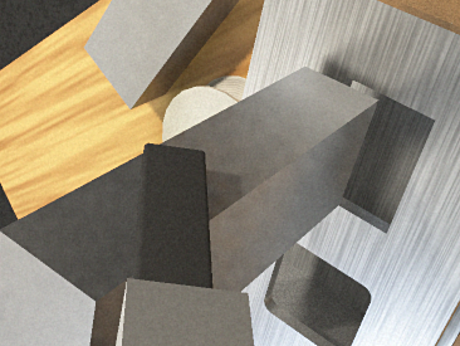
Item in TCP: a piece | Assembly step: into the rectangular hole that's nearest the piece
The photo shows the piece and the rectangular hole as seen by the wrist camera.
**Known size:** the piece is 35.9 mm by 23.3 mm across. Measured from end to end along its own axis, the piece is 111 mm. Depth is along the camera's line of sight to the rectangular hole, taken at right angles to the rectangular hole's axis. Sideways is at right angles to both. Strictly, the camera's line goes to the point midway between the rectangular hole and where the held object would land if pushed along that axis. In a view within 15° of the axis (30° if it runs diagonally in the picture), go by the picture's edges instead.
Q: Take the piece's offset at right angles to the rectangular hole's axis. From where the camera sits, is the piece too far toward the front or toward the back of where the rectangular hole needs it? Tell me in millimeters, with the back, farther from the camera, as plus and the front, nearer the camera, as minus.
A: +5.0 mm
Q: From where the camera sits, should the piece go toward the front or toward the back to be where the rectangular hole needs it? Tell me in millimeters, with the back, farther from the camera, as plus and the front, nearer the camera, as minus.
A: -5.0 mm
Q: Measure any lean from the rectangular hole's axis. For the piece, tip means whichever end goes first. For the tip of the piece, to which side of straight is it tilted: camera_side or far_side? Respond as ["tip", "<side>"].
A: ["tip", "far_side"]
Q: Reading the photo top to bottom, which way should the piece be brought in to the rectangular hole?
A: Toward the bottom
